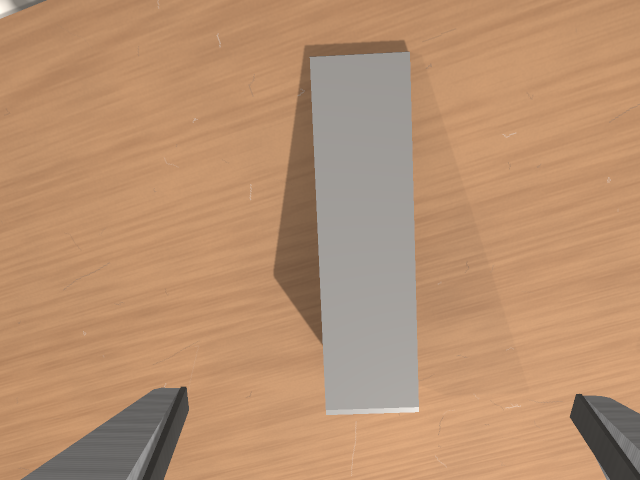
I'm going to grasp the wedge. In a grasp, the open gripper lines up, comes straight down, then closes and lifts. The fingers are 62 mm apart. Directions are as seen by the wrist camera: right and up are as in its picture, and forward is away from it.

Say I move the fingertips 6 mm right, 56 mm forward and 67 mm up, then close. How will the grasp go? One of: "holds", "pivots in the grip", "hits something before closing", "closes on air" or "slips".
closes on air

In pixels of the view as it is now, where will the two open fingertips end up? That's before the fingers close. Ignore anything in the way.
(264, 91) and (488, 94)

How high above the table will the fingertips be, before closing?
14 mm

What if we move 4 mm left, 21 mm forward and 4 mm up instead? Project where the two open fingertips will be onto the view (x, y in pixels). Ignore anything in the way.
(196, 346) and (498, 352)
